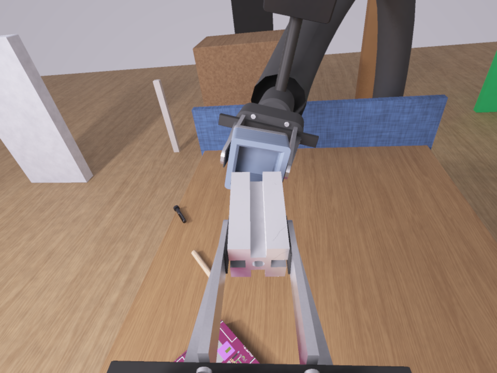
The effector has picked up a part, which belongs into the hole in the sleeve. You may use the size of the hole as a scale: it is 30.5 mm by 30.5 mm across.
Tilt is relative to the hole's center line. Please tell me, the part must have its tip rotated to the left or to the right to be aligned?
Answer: To the right.
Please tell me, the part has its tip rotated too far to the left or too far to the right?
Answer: Too far to the left.
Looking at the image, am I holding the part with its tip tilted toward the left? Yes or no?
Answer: Yes
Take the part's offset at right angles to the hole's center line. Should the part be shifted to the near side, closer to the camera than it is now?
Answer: No
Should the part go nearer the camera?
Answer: No
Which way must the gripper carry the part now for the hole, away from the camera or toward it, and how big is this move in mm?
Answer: Away from the camera, 3 mm.
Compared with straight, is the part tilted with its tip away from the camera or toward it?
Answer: It's tilted with its tip toward the camera.
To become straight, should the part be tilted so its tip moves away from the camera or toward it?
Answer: It should be tilted so its tip moves away from the camera.
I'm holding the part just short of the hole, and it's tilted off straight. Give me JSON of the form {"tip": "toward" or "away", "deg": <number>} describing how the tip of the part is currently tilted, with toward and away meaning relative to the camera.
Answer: {"tip": "toward", "deg": 15}
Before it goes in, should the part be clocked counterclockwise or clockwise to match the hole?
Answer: clockwise
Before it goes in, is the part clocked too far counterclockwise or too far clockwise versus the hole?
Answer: counterclockwise
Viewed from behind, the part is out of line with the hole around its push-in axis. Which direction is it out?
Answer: Counterclockwise
